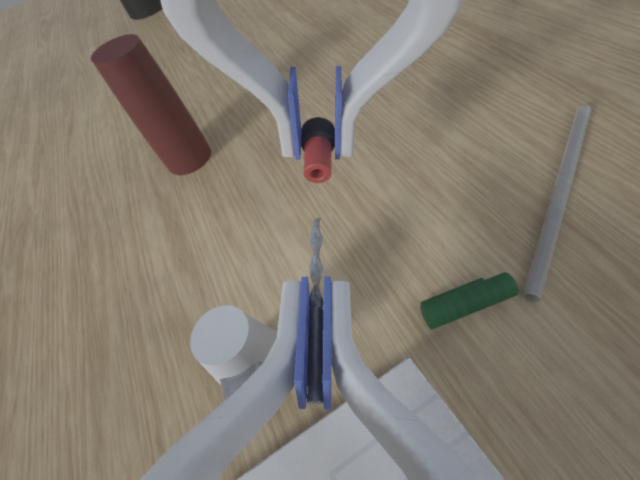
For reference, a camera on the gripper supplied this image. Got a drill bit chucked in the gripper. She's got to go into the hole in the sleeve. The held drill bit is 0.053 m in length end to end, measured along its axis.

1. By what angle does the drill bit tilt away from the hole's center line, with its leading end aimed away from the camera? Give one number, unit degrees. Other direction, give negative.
0
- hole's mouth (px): (317, 174)
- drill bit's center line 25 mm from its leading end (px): (316, 295)

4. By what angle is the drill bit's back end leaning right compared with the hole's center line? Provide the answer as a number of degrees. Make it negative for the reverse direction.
1
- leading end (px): (316, 220)
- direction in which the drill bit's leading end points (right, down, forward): [0.00, -0.86, 0.52]

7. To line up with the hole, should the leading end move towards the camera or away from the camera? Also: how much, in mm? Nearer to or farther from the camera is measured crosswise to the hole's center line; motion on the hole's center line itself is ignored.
5.2 mm away
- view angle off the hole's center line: 48°
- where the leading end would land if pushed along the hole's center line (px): (317, 164)
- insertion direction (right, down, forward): [0.01, -0.85, 0.52]
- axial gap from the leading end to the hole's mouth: 23.8 mm
